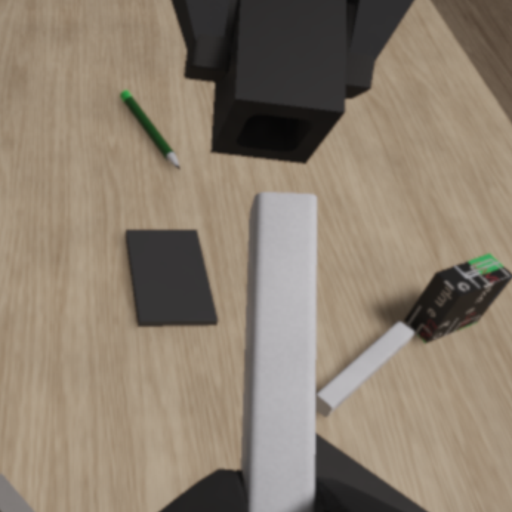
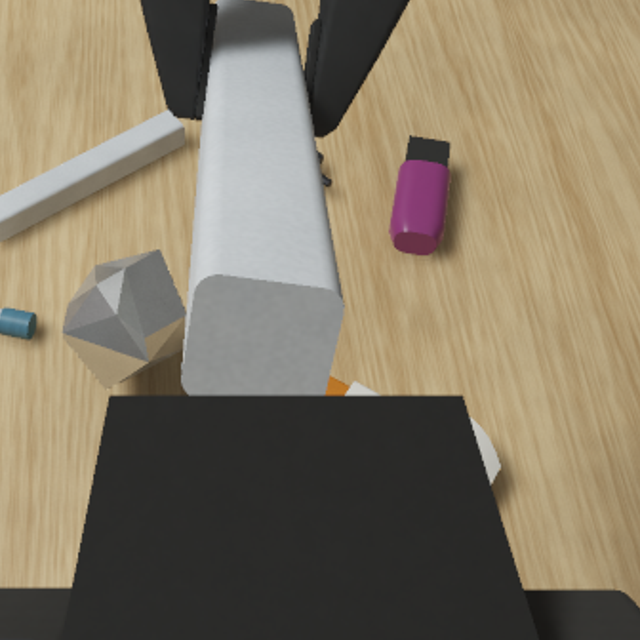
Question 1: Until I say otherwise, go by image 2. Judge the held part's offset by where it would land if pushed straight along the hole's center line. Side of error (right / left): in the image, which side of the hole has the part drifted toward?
Left

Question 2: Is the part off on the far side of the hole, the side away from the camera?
No
